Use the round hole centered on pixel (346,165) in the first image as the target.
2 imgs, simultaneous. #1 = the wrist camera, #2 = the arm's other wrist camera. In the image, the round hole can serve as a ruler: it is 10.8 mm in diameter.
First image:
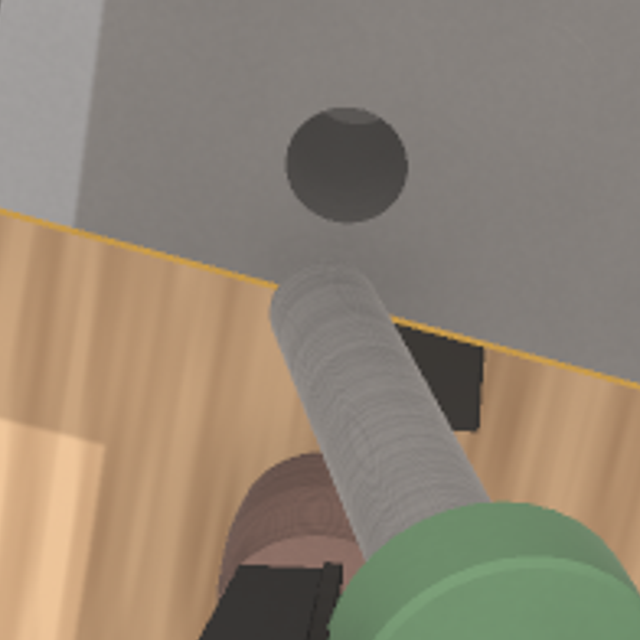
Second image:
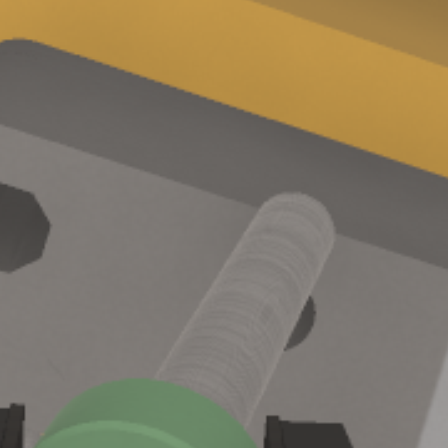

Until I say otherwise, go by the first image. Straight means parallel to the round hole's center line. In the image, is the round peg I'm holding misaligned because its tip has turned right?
No
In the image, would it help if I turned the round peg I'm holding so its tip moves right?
Yes
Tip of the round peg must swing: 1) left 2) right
2
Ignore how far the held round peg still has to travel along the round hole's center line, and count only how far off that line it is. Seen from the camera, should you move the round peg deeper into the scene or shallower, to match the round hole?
Shallower
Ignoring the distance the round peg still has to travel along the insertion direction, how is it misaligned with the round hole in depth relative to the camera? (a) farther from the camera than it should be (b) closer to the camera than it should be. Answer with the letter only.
a
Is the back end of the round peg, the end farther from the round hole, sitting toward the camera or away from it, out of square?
Toward the camera
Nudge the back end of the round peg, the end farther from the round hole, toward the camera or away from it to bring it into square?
Away from it
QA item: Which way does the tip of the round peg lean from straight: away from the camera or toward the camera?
The tip leans 2.0° away from the camera.
